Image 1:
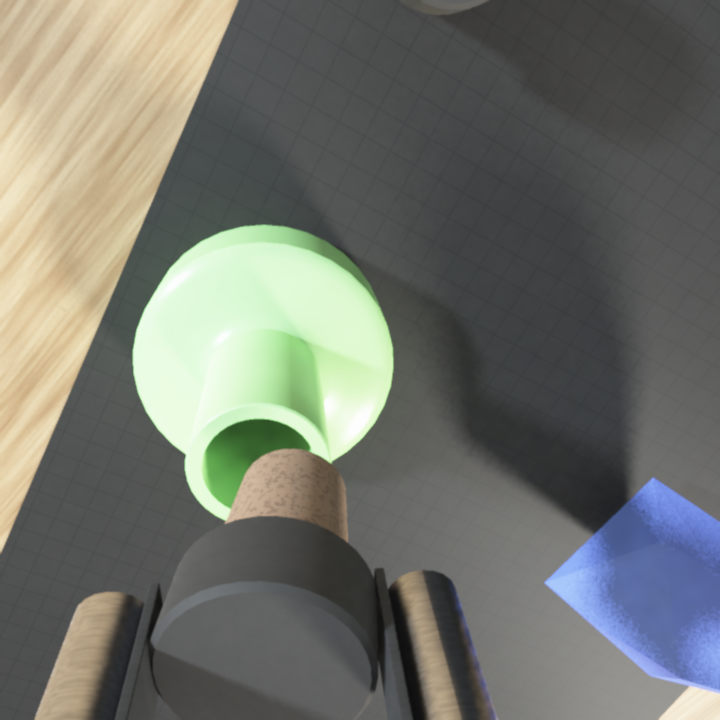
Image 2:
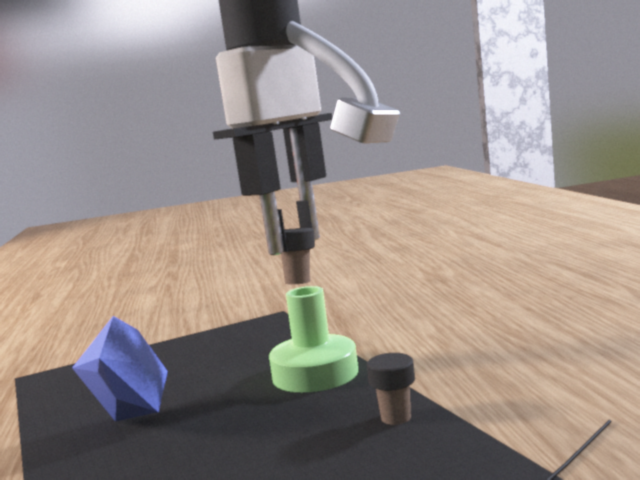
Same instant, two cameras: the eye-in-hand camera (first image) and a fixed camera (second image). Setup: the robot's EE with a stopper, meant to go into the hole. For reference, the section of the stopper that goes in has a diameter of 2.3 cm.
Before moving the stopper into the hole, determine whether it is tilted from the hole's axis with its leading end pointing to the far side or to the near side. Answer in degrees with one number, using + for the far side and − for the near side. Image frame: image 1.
-1.3

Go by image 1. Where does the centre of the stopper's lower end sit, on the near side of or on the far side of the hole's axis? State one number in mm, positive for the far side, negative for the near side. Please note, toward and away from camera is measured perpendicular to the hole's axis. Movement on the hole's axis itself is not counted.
-1
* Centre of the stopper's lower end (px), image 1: (293, 493)
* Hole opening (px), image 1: (259, 468)
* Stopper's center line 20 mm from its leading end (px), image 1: (281, 564)
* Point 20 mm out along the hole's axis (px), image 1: (255, 528)
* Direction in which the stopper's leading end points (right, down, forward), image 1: [0.02, -0.41, 0.91]
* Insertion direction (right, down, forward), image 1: [-0.10, -0.39, 0.91]
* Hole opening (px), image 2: (304, 291)
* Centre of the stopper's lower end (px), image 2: (297, 282)
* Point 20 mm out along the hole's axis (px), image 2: (301, 267)
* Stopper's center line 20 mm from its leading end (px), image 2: (295, 257)
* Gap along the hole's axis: 10 mm
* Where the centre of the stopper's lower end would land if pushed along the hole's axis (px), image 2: (299, 294)
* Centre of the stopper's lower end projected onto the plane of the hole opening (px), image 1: (293, 466)
